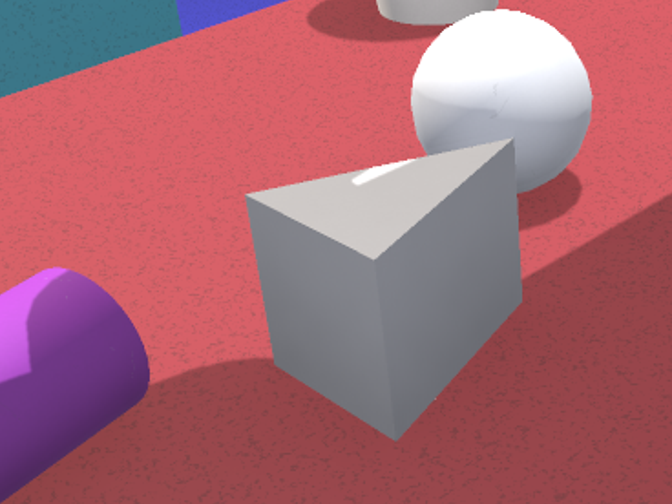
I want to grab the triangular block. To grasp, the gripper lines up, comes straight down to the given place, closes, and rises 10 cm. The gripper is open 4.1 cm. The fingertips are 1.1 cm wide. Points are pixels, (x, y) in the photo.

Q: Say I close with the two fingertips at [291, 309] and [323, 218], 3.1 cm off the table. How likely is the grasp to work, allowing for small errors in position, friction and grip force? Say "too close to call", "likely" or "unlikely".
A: too close to call
